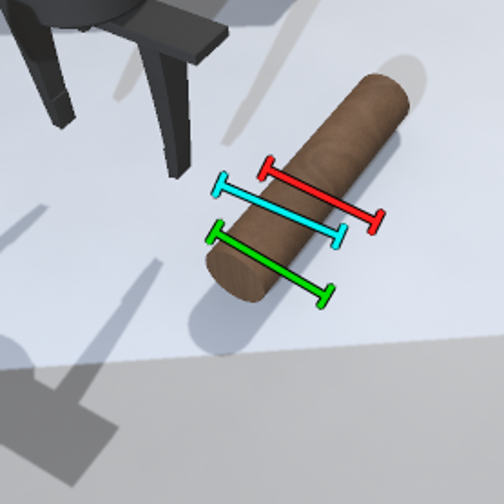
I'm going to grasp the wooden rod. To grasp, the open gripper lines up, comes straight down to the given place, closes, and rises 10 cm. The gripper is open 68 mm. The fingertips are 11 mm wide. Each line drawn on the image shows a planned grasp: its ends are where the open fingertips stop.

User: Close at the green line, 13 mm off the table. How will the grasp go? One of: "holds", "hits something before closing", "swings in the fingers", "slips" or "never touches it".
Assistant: holds
